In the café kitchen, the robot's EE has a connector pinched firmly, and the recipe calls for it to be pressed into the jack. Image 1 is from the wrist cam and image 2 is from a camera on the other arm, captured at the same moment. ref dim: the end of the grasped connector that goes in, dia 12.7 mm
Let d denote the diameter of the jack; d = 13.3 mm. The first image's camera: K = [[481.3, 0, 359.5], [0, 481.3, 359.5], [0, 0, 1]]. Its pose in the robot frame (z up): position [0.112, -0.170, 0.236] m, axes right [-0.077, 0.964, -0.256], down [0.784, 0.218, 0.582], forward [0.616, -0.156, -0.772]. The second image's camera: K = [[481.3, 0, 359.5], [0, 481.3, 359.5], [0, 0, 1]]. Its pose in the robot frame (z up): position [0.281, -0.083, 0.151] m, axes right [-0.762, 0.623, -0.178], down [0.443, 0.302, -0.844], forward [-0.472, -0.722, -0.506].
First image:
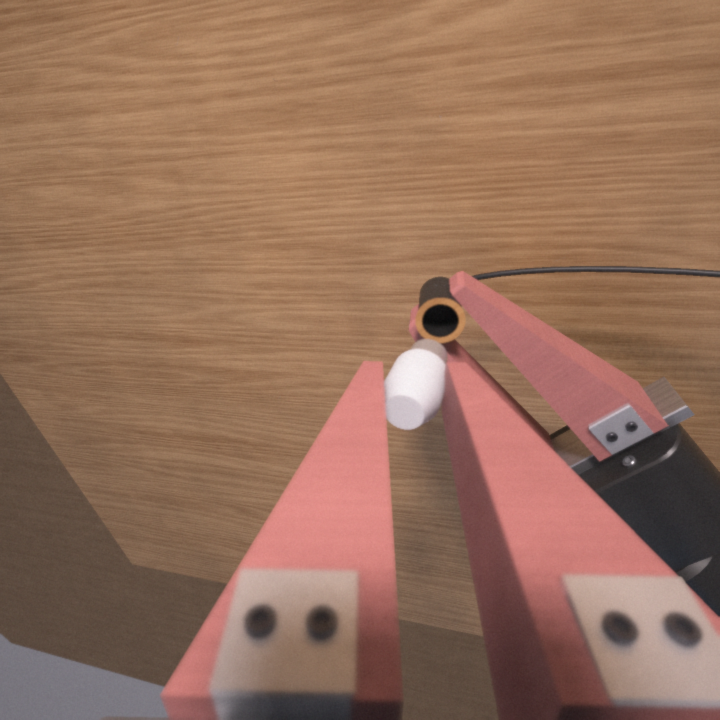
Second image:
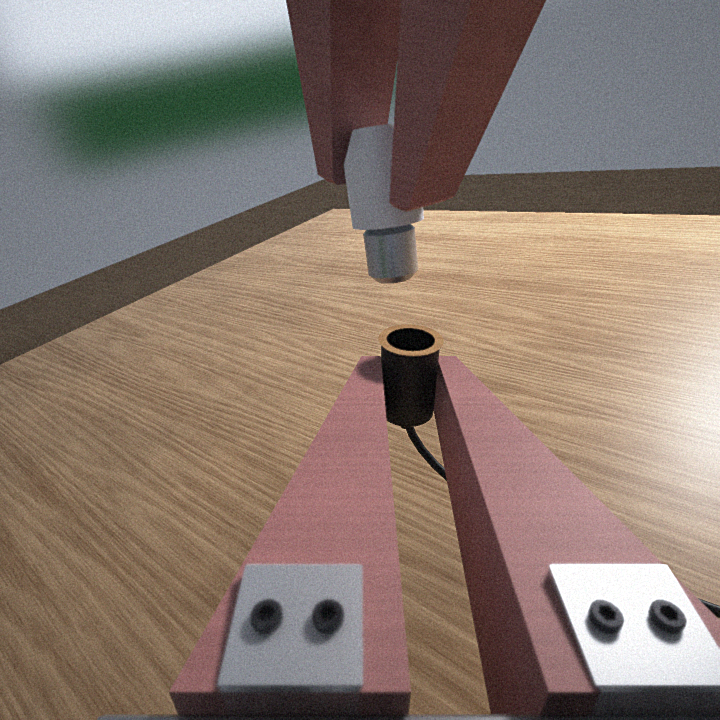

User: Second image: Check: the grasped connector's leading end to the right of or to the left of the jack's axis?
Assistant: Left
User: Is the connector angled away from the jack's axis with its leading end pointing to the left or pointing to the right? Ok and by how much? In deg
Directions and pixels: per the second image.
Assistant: 8° right
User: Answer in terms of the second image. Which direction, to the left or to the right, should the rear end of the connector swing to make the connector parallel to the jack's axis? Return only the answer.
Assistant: Right
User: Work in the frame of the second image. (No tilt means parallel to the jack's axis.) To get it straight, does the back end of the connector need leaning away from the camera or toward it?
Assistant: Toward the camera
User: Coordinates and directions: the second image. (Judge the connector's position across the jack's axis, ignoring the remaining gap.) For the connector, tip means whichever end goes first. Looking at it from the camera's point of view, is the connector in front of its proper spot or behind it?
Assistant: front
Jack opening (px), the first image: (440, 320)
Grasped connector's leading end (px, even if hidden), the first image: (429, 353)
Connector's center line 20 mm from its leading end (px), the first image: (416, 384)
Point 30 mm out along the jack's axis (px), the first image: (441, 362)
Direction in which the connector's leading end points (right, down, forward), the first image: [0.32, -0.47, 0.82]
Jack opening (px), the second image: (410, 339)
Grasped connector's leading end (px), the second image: (394, 278)
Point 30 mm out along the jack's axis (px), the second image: (417, 230)
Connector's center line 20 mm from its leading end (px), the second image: (385, 197)
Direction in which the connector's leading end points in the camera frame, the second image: [0.13, 0.91, 0.39]
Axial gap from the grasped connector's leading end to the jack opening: 17.8 mm
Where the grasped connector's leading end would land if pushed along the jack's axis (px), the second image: (391, 339)
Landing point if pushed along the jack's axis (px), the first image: (429, 330)
